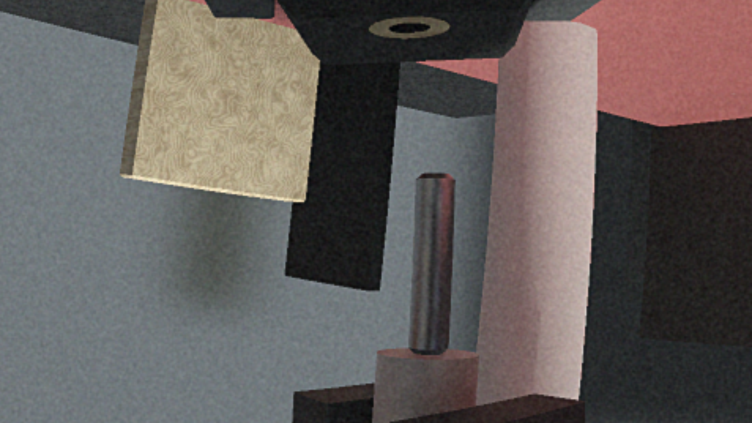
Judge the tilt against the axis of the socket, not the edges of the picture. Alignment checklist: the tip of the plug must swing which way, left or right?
left
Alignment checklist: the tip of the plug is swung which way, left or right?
right
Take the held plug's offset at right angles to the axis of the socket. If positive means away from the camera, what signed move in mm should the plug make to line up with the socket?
-2.9 mm
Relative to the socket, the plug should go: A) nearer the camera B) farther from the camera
A
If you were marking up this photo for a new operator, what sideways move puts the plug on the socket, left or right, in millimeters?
Left, 2.2 mm
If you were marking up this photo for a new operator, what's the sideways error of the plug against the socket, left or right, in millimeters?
Right, 2.2 mm
